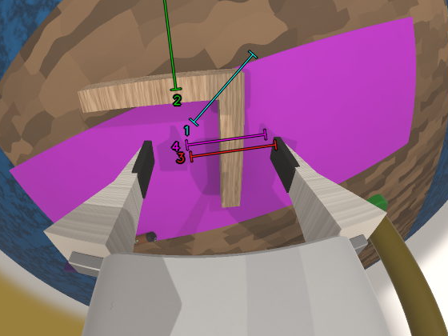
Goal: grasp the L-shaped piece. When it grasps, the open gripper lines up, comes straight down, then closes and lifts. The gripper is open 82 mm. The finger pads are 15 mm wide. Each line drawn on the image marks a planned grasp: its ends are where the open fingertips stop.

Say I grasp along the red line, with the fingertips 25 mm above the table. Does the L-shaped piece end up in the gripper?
No
